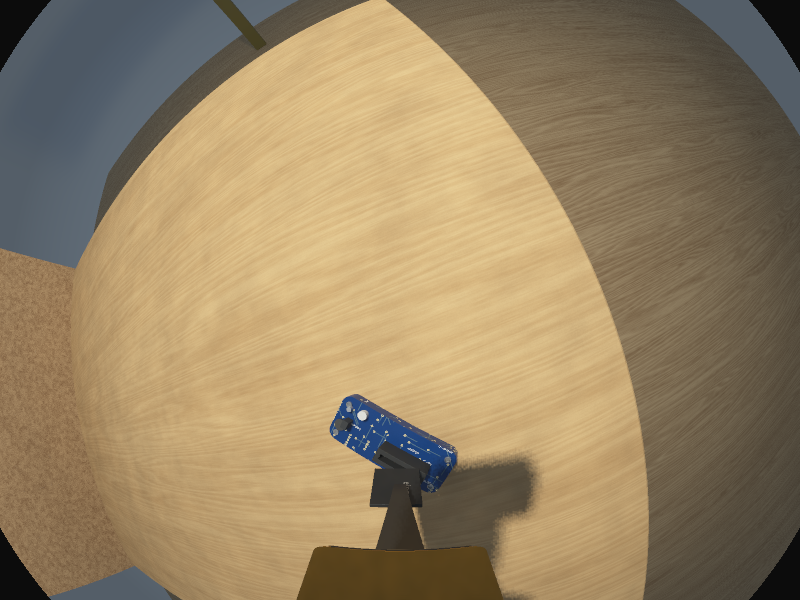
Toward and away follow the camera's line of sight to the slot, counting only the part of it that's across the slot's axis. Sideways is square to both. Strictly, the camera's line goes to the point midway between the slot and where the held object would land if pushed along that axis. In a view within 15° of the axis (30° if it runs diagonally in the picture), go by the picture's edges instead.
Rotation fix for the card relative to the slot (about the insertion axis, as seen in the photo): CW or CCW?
CW
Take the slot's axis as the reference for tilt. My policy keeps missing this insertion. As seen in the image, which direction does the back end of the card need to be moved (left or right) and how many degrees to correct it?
Left, 17 degrees
